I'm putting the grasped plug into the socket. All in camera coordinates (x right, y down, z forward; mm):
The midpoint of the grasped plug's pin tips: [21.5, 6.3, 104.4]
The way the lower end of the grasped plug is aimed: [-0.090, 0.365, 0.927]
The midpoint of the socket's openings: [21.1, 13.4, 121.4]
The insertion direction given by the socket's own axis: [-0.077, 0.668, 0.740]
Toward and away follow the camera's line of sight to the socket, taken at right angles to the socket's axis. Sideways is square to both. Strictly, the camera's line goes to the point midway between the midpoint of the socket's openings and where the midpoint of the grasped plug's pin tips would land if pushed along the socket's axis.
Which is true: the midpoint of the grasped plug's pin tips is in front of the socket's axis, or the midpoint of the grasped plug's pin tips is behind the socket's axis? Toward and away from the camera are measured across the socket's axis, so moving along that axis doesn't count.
In front
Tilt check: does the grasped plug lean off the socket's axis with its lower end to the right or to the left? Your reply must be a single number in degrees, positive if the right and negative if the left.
-9
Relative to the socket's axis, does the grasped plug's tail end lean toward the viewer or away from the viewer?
Toward
